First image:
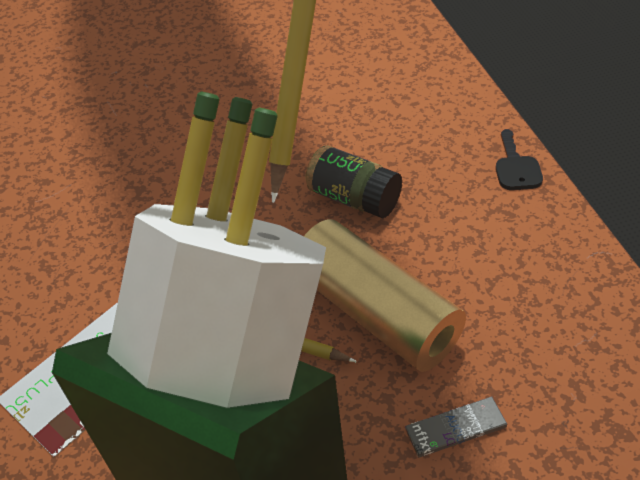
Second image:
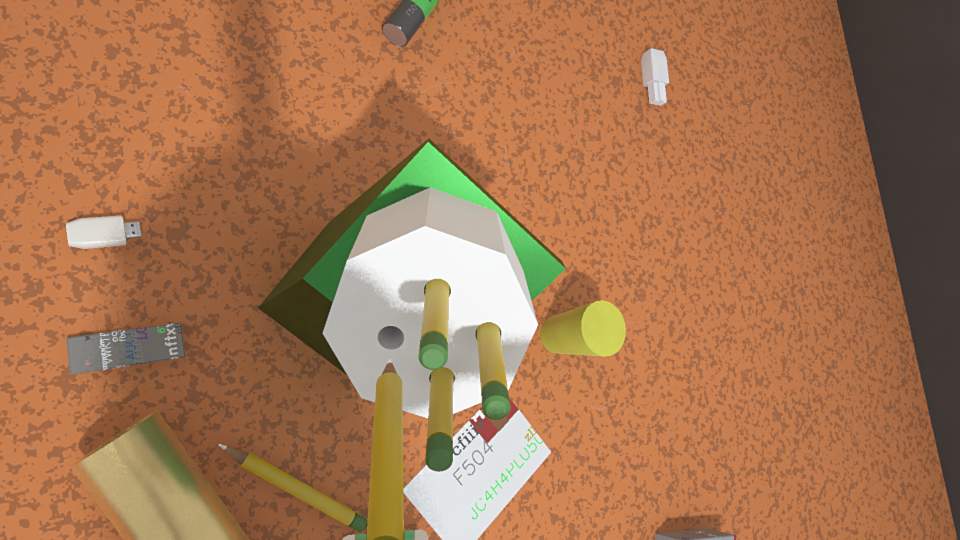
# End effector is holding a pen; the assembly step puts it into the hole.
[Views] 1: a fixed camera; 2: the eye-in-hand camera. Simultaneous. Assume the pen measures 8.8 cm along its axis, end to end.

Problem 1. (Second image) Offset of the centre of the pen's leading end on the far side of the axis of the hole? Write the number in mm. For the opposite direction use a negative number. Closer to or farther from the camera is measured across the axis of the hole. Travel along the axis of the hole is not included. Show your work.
The second image: leading end at (390, 360), hole at (390, 337)
The first image: leading end at (273, 202), hole at (268, 236)
Let g be the gap along the axis, d the offset away from the second image's camera, and s the offset to the right in the second image
s ≈ 1.1 mm
In the second image it looks 6.8 mm out along the axis: 0.46 g + 0.89 d = 6.8
In the first image it looks 12.4 mm out along the axis: 0.98 g + 0.21 d - 0.02 s = 12.4
Solving: g = 12.4 mm, d = 1.2 mm
Final answer: 1.2

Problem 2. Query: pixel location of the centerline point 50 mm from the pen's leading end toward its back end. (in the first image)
(295, 61)

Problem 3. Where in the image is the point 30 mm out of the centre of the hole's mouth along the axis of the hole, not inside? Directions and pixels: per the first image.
(287, 155)

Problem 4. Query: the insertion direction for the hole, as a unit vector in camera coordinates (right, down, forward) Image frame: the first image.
[-0.24, 0.95, 0.20]

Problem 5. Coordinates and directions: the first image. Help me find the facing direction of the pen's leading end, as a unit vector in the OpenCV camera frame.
[-0.17, 0.96, 0.23]

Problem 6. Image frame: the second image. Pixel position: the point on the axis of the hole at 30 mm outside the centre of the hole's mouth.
(381, 385)

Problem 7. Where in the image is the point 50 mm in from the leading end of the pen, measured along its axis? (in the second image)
(387, 460)

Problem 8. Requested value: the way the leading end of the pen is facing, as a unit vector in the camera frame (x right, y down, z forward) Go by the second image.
[-0.12, -0.35, 0.93]

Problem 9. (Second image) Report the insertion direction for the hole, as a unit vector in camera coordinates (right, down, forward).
[-0.04, -0.35, 0.94]

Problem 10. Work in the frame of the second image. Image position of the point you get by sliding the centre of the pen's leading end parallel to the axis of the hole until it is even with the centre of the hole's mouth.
(393, 341)

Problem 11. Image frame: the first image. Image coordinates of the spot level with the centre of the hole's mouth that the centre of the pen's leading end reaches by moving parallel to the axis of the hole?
(265, 234)

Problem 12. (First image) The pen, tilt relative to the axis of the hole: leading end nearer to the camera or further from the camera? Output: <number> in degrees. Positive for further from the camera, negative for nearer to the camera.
1
